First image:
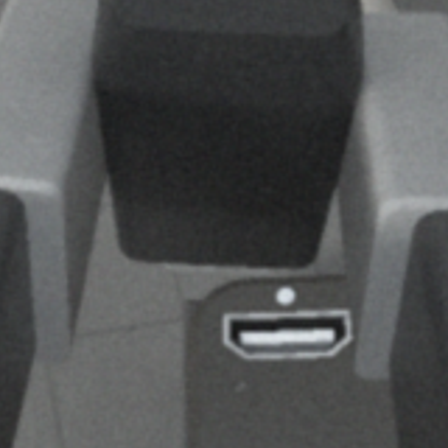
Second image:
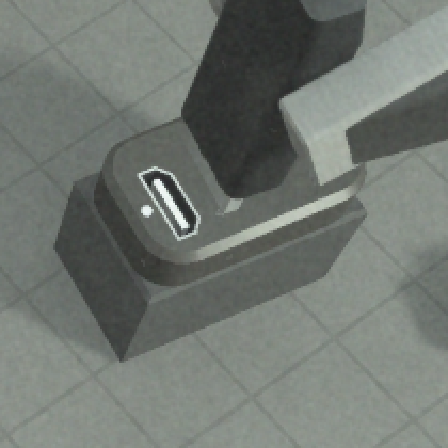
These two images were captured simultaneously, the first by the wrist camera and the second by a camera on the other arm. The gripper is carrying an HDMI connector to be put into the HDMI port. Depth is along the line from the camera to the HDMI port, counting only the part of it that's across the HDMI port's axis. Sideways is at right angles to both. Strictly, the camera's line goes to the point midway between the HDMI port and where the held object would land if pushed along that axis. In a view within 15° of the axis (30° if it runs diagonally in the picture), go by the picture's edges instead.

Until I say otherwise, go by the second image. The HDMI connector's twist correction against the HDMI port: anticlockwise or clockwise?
The twist correction is anticlockwise.
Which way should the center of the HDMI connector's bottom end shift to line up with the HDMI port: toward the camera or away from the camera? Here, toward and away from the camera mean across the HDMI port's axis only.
Away
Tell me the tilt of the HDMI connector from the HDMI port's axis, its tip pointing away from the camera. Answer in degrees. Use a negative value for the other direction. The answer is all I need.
0
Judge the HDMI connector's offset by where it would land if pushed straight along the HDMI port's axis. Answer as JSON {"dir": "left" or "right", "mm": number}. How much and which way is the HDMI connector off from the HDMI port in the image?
{"dir": "right", "mm": 5.2}
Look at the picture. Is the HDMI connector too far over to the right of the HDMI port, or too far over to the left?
right
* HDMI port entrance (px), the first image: [287, 335]
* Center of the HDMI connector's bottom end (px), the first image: [217, 253]
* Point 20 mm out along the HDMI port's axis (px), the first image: [301, 282]
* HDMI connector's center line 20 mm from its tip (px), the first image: [222, 175]
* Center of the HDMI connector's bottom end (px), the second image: [216, 176]
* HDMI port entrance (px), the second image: [171, 201]
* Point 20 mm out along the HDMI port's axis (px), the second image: [198, 139]
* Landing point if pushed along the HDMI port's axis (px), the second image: [183, 244]
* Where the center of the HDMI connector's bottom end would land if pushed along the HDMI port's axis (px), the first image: [214, 318]
